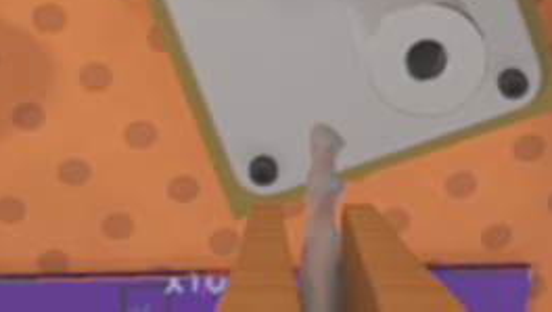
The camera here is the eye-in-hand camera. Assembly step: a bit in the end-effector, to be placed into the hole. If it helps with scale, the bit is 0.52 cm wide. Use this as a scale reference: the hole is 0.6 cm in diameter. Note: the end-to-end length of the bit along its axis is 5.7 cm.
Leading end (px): (328, 134)
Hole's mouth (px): (427, 60)
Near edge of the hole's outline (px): (421, 41)
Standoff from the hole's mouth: 2 mm
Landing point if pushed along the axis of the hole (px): (327, 128)
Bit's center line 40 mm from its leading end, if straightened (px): (364, 307)
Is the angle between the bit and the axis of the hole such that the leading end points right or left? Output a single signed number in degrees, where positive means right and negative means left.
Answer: +6
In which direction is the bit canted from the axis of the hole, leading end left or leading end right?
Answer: Right
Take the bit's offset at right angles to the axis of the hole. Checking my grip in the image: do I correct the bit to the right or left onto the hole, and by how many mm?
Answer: Right, 17 mm
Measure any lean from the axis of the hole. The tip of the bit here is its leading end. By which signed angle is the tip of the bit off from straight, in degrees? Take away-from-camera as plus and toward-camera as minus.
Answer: +4°
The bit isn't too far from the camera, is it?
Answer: Yes, it is.
